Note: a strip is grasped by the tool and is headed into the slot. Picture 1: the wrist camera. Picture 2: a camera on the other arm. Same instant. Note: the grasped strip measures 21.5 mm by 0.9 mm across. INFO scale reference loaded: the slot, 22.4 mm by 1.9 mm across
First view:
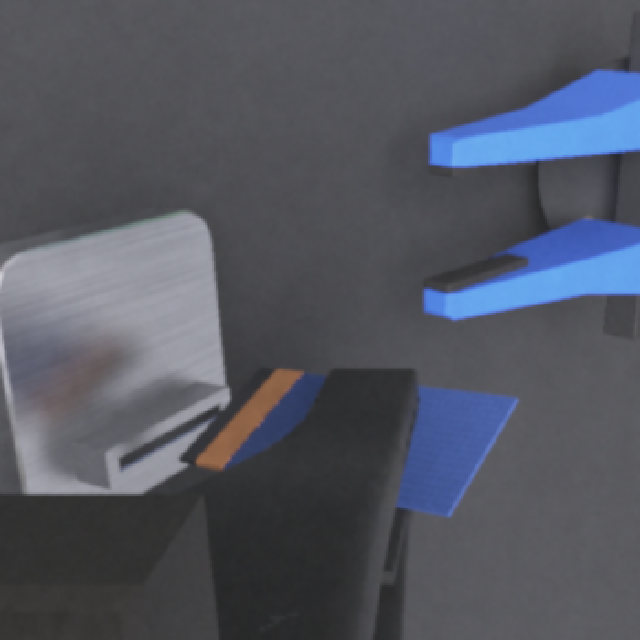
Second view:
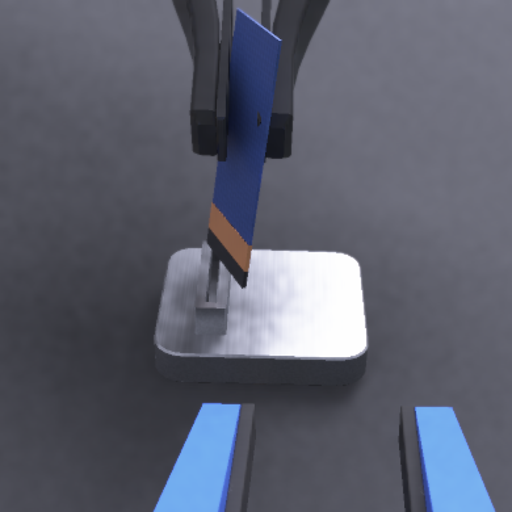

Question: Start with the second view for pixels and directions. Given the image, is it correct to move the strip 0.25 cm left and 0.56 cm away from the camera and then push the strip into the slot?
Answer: No. Tilt the strip's back end 7 degrees left and 6 degrees towards the camera, pivoting on its tip. Twist it 23 degrees clockwise, as seen from its back end. Then make that move, and guide it straight in.
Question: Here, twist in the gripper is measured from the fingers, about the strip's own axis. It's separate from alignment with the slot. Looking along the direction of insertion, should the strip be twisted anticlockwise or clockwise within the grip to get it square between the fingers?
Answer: clockwise
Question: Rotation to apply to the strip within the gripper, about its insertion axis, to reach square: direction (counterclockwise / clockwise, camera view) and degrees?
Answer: clockwise, 24°
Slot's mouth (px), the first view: (174, 434)
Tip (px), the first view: (222, 412)
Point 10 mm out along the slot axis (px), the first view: (221, 446)
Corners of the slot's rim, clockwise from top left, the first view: (120, 459), (220, 403), (221, 413), (121, 470)
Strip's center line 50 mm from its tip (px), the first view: (470, 451)
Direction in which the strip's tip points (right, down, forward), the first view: [-0.86, -0.03, 0.51]
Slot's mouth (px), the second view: (214, 272)
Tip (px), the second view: (225, 264)
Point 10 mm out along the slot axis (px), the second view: (213, 234)
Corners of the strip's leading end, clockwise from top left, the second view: (206, 242), (210, 242), (246, 288), (241, 288)
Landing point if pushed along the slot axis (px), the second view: (225, 286)
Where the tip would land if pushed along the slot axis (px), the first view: (196, 406)
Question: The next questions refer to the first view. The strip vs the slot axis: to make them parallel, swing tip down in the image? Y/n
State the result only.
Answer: No
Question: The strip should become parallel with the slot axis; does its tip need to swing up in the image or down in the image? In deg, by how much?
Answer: Up, 2 degrees
